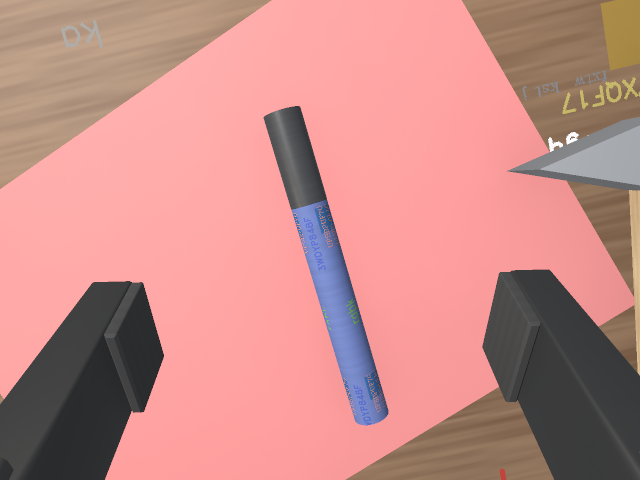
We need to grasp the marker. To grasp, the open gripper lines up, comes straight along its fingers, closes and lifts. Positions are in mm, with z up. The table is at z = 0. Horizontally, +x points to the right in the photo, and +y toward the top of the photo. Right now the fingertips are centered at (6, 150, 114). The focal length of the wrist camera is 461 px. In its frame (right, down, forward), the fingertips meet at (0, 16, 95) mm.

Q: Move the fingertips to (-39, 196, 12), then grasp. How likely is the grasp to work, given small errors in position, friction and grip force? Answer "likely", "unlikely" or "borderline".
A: unlikely
